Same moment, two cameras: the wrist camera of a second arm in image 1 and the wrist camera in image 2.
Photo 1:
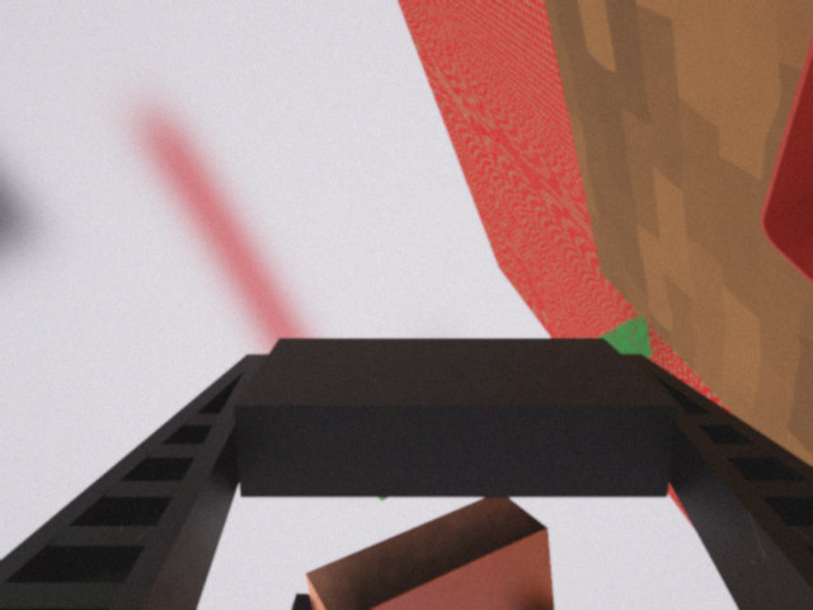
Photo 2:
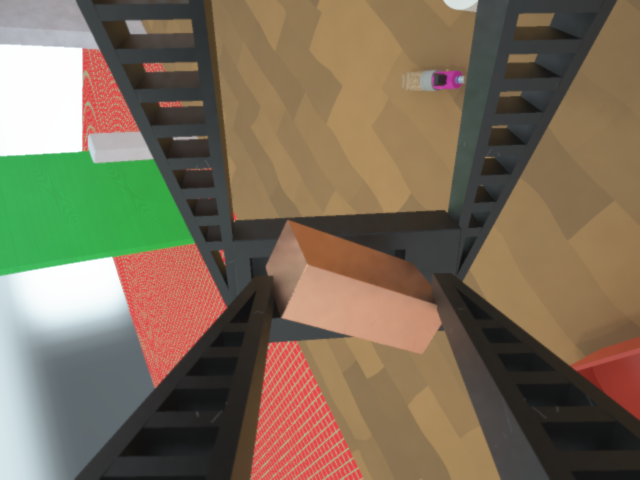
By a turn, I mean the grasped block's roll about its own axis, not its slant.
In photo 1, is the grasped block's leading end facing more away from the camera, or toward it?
toward
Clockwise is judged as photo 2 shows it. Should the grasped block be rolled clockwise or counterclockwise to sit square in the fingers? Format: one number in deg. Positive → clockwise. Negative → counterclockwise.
-27
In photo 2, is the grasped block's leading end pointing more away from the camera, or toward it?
away
